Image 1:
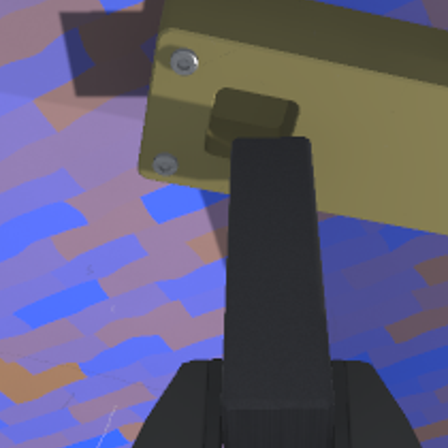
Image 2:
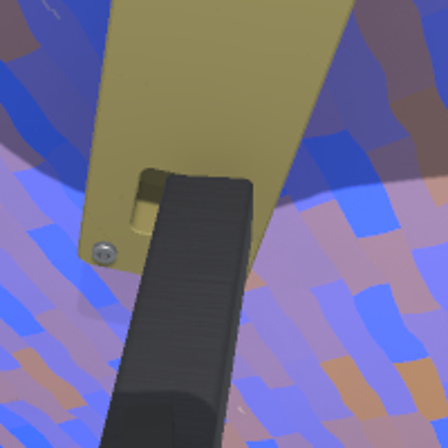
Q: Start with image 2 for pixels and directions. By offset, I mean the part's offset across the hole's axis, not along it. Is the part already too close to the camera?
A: Yes
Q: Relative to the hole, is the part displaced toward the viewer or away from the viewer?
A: Toward the viewer
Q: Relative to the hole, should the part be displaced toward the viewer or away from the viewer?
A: Away from the viewer
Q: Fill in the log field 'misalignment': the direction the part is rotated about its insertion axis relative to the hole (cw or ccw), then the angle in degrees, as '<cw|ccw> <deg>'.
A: ccw 14
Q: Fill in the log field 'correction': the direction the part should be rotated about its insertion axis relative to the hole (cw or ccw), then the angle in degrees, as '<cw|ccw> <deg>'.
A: cw 14
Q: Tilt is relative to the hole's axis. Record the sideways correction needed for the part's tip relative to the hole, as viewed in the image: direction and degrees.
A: Left, 2°
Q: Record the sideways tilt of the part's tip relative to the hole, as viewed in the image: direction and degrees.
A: Right, 2°
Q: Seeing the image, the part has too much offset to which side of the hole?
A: The right
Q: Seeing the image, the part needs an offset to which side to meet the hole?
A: The left
